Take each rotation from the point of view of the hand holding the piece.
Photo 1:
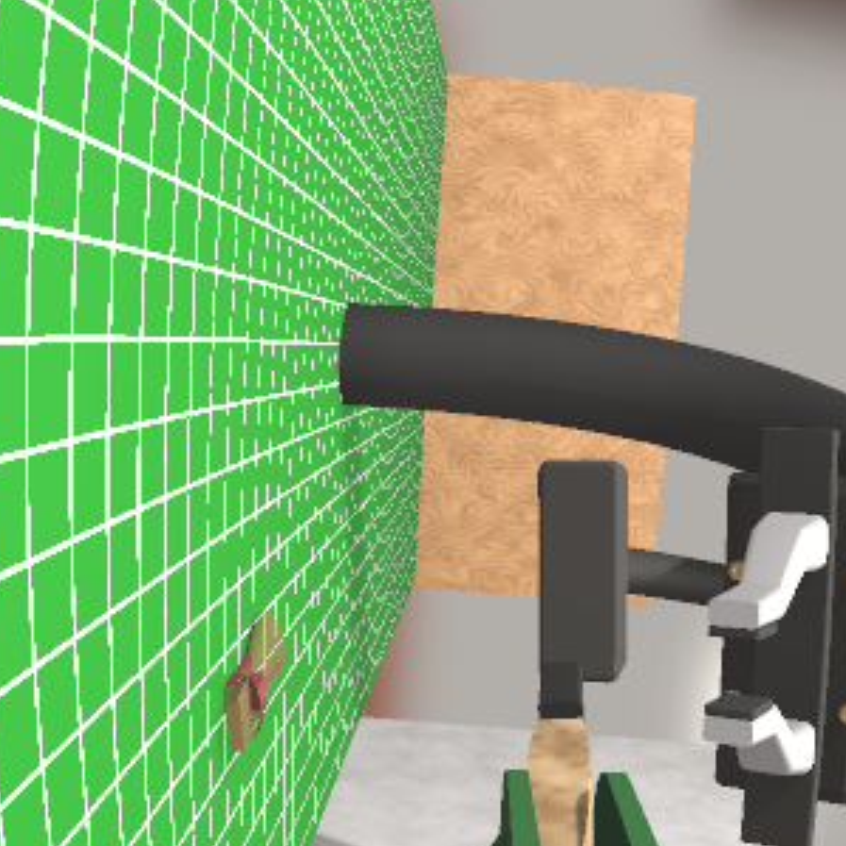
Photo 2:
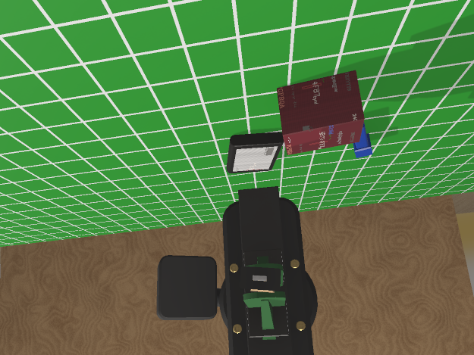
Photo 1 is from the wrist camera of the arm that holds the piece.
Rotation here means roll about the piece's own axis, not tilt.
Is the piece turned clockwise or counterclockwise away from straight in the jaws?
counterclockwise
